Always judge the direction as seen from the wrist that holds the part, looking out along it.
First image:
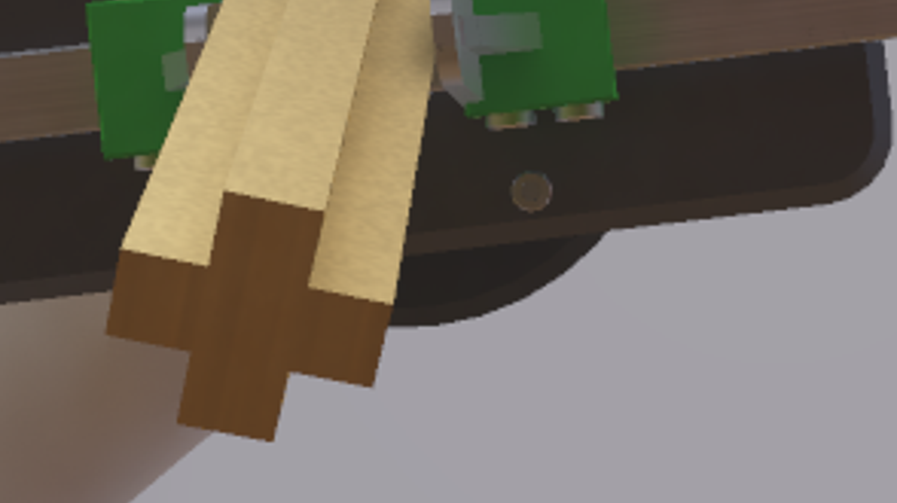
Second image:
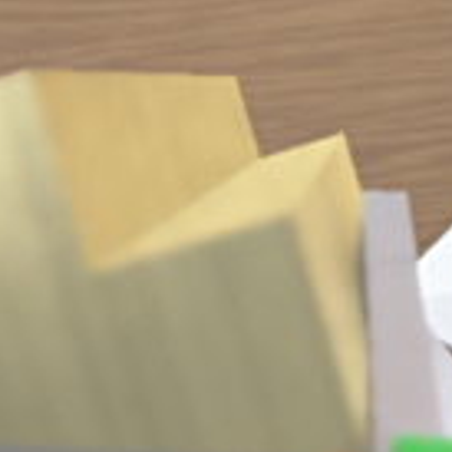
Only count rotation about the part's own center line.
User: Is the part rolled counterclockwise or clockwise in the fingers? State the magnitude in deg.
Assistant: Counterclockwise, 19.9°
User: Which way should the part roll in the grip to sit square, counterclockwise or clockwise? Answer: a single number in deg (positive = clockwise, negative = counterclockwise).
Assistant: 19.9
